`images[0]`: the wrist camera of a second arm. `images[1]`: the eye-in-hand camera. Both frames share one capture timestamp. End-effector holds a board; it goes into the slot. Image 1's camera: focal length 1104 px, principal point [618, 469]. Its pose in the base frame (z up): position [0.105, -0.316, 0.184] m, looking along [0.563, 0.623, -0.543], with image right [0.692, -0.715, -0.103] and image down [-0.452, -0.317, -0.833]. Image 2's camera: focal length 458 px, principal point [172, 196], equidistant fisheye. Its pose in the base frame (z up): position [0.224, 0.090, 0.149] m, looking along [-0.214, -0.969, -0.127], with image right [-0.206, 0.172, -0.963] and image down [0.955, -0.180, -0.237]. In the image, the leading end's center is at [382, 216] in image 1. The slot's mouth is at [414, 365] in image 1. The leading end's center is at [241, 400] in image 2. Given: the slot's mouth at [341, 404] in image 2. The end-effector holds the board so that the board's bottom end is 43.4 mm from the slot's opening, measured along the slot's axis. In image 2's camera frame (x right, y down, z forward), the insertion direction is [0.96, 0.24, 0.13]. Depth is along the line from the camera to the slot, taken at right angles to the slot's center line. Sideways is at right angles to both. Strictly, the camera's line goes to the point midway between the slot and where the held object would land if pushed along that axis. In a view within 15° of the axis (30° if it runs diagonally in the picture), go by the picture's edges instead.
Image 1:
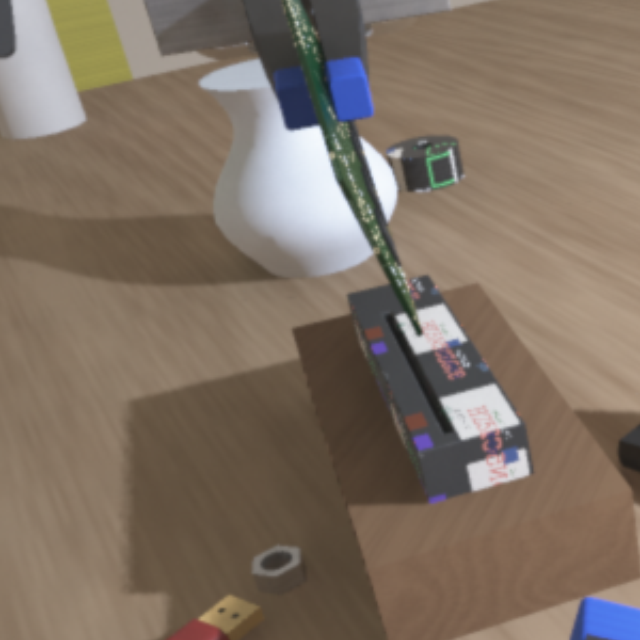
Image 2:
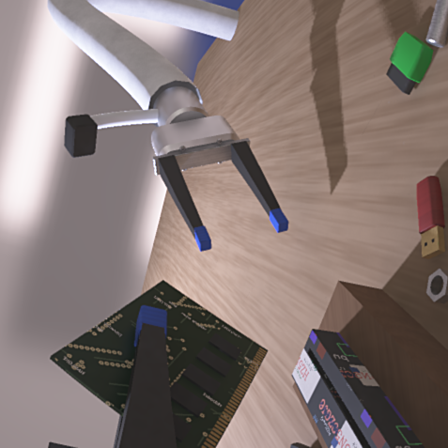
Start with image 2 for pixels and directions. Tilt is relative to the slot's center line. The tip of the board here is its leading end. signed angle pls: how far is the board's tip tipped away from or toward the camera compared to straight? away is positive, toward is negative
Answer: -15°

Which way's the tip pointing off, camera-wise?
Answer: Toward the camera.

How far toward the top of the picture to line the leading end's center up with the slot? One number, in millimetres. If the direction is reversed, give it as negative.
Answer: 1.8

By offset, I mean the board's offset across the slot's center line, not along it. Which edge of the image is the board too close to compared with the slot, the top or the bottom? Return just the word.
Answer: bottom

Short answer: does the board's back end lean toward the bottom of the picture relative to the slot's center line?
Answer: No

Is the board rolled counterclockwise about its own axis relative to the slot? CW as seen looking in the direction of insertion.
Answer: No
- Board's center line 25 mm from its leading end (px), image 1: [350, 150]
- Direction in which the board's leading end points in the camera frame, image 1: [0.13, 0.44, 0.89]
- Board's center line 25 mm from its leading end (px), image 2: [185, 362]
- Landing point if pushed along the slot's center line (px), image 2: [342, 409]
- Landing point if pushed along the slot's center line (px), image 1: [415, 362]

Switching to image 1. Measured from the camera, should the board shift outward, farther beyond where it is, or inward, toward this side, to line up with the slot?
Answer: Inward

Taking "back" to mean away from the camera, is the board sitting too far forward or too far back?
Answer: too far back

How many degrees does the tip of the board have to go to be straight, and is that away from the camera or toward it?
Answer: 29°, toward the camera

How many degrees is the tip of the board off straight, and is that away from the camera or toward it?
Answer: 29°, away from the camera
